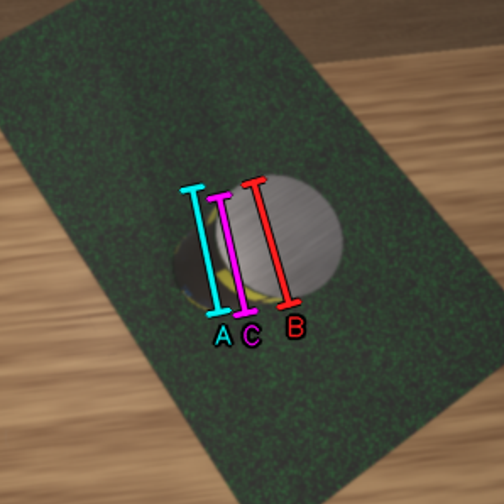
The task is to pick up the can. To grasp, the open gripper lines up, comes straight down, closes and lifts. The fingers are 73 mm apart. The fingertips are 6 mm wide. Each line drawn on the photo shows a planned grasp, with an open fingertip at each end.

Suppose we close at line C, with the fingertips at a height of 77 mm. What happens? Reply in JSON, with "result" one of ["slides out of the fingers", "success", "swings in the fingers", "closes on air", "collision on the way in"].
{"result": "success"}
